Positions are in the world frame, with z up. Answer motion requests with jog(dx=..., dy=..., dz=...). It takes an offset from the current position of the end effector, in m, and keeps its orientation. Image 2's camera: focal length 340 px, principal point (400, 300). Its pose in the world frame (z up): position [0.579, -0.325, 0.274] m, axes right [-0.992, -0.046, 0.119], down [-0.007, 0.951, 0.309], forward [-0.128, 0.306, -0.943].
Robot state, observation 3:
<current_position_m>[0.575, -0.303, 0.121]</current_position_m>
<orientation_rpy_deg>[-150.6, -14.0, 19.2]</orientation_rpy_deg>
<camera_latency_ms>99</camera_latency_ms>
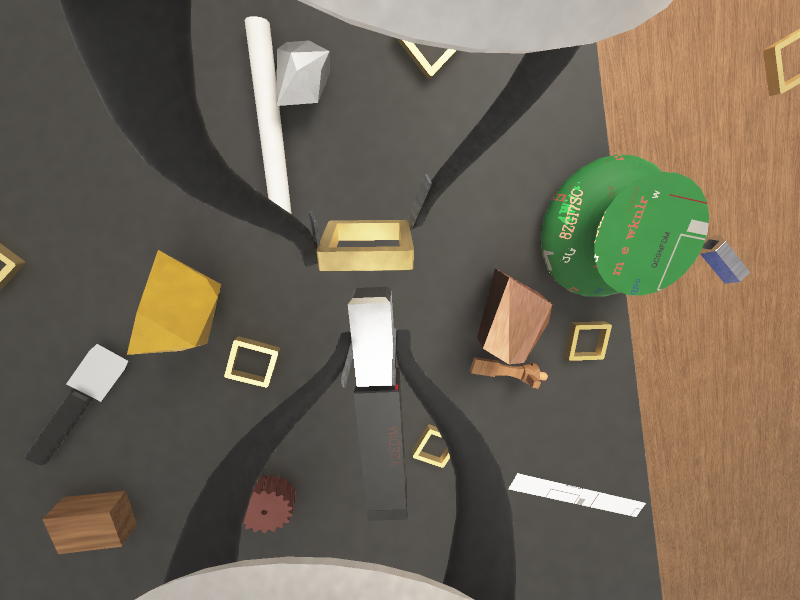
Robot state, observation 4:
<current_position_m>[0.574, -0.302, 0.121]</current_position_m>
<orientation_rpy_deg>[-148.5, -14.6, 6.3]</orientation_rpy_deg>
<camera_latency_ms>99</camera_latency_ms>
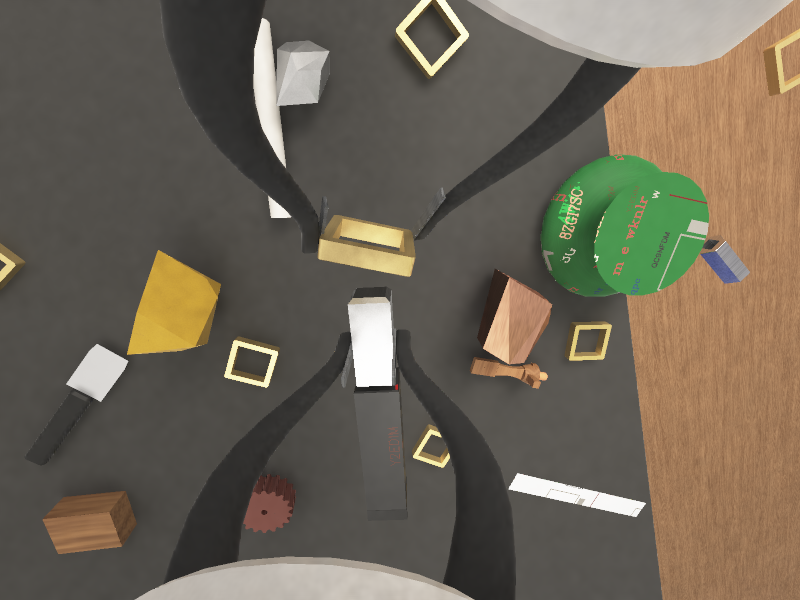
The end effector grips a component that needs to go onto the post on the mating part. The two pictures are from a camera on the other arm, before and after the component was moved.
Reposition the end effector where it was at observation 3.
jog(dx=0.001, dy=-0.001, dz=0.000)
